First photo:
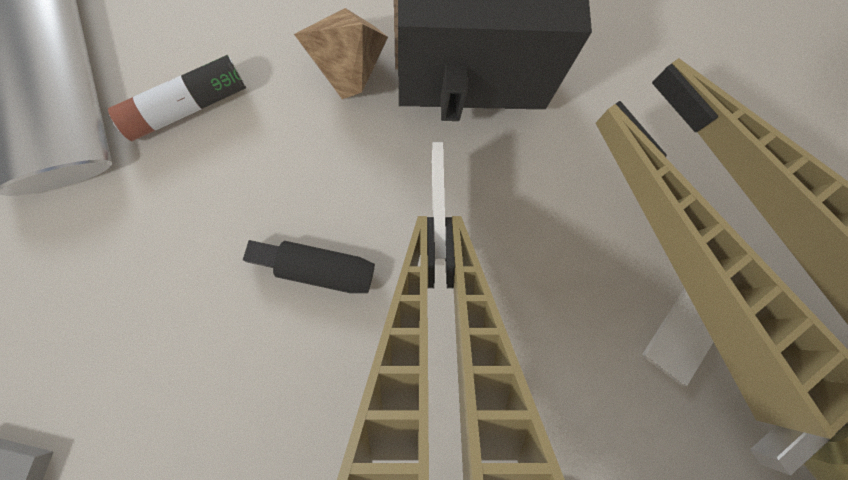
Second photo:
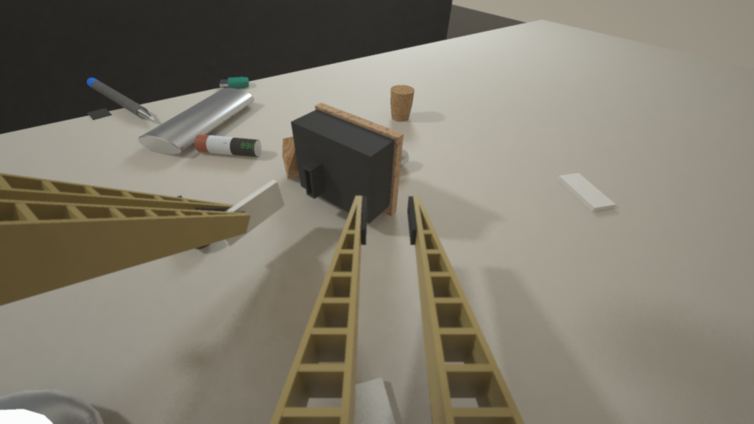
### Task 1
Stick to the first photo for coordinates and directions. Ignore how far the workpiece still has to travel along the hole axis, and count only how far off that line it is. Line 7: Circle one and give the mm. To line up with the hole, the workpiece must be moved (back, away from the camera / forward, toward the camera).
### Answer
Back, away from the camera, 1 mm
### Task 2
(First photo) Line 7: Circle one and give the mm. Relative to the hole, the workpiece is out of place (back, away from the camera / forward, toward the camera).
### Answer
Forward, toward the camera, 1 mm
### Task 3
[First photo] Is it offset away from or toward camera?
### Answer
Toward
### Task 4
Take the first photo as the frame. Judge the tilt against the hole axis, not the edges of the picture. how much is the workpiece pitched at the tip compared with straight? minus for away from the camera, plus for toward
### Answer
+2.8°
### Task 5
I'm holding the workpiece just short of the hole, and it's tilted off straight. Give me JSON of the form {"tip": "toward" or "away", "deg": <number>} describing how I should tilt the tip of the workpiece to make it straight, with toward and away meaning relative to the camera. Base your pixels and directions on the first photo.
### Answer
{"tip": "away", "deg": 2.8}
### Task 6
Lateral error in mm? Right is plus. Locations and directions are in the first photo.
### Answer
-6 mm
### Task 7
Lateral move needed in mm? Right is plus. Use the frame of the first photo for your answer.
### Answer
6 mm
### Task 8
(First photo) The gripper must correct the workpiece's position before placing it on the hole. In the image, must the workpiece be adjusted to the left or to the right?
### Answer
To the right
